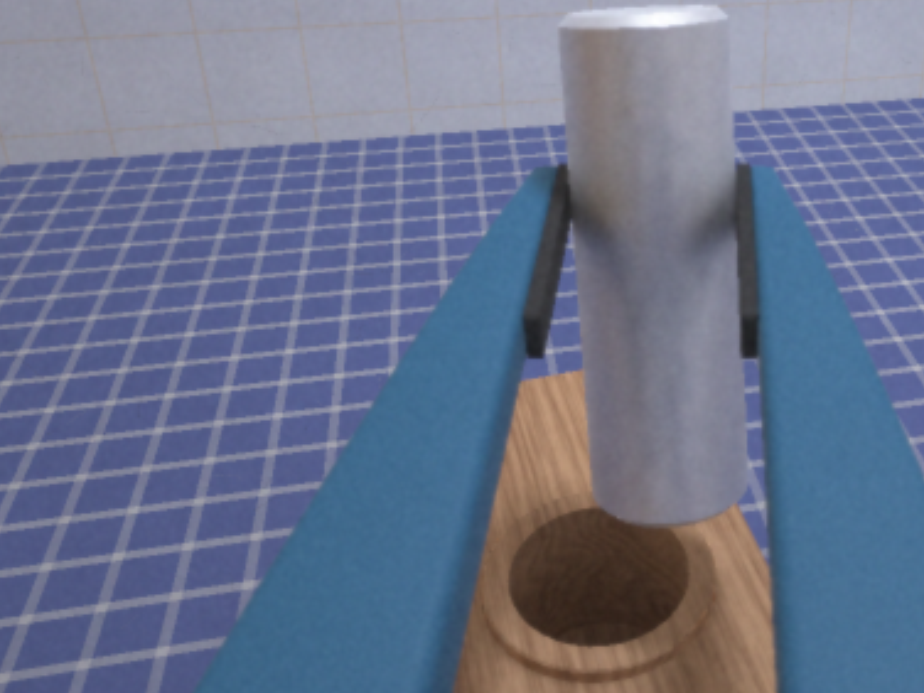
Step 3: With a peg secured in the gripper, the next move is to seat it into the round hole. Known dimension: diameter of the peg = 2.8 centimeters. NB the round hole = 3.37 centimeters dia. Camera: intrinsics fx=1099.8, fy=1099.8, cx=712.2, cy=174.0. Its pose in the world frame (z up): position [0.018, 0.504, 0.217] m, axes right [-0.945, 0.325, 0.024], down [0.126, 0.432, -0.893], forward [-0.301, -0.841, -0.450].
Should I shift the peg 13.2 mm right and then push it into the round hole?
Not yet. That move goes the wrong way. Tilt the peg's upper end 3° right and 15° toward the camera, pivoting on its leading end. Shift the peg 13.2 mm left. Then guide it straight in.

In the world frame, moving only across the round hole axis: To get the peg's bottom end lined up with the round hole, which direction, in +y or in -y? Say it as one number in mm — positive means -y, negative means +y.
3.6

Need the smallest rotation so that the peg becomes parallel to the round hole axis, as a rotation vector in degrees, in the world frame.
[-16, 1, 0]

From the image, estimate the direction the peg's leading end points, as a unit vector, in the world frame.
[0.02, 0.27, -0.96]

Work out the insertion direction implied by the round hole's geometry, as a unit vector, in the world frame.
[0.00, 0.00, -1.00]

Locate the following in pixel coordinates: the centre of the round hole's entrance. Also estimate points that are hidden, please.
(599, 571)

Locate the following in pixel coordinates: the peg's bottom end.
(670, 492)

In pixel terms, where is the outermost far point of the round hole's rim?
(601, 506)

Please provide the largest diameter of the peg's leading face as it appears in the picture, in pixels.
137 px

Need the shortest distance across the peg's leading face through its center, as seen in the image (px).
66 px

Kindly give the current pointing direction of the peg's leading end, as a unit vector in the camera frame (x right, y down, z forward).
[0.05, 0.98, 0.20]

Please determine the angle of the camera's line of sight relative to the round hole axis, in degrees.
44°

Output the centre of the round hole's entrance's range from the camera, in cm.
21.9 cm

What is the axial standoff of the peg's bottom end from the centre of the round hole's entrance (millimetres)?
19.0 mm

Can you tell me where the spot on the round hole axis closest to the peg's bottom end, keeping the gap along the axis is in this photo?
(597, 494)

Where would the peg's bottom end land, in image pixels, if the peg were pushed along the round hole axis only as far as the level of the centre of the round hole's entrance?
(670, 570)

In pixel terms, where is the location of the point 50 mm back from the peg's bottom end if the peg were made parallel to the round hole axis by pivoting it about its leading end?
(673, 252)
